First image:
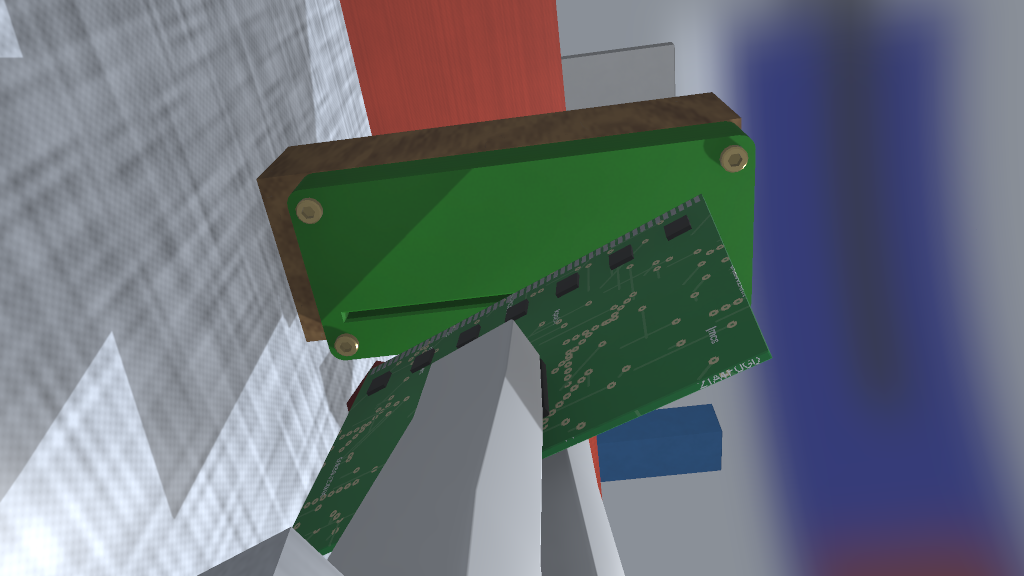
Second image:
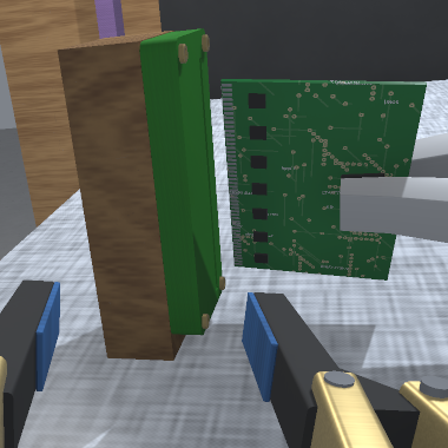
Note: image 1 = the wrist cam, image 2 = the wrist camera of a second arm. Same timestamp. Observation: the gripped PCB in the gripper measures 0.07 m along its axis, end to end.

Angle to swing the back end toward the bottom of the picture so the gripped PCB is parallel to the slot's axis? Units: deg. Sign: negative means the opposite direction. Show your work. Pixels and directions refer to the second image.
Leading end at (228, 185)
30 mm back along its center line: (301, 189)
If it were straight, that would be at (301, 182)
The difference has a component of 7.0 px toward the bottom of the picture
At about 2.5 px/mm, that's 7.0 / 2.5 = 2.8 mm
Its back end leans asin(2.8 / 30) = 5° that way, so its leading end points toward the top of the picture
Answer: -5
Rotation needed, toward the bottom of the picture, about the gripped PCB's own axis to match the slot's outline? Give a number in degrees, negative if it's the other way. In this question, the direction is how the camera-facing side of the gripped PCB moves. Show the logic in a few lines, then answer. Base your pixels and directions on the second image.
Across its leading end, its midline runs from (221, 86) to (234, 261)
Matched to the slot, that would run from (232, 66) to (225, 287)
So it's rolled about 25° toward the bottom of the picture
Answer: -25
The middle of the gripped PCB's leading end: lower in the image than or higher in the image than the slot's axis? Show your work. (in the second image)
Leading end at (228, 185), slot at (209, 182)
Gap along the axis ≈ 9.6 mm
Pushed straight in, it lands at (206, 186)
Its miss has a component of 3.6 px toward the bottom of the picture
Scale that way ≈ 2.38 px/mm
Offset = 3.6 / 2.38 = 1.5 mm
Answer: lower
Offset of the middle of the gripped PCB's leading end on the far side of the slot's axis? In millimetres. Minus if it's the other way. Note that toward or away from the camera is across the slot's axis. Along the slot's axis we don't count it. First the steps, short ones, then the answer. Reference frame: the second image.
The second image: leading end at (228, 185), slot at (209, 182)
The first image: leading end at (523, 291), slot at (525, 296)
Let g be the gap along the axis, d the offset away from the second image's camera, and s the offset downward in the second image
s ≈ 1.5 mm
In the second image it looks 8.1 mm out along the axis: 0.98 g + 0.2 d = 8.1
In the first image it looks -1.4 mm out along the axis: 0.47 g + 0.87 d - 0.15 s = -1.4
Solving: g = 9.6 mm, d = -6.5 mm
Answer: -6.5
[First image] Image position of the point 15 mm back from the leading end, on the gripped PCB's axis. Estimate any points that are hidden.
(518, 319)
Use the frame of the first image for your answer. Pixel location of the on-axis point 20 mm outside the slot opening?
(526, 334)
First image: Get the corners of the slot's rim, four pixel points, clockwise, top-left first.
(351, 313), (702, 273), (702, 279), (353, 319)
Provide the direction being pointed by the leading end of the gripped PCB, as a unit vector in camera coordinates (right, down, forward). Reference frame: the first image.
[0.09, -0.45, 0.89]
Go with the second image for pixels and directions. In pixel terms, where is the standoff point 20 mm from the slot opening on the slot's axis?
(255, 180)
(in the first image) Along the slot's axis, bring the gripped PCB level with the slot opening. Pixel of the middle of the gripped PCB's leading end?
(522, 274)
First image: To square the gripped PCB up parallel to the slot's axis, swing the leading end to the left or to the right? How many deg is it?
left, 5 degrees
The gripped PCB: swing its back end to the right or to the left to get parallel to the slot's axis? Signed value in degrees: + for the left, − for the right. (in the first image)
-5
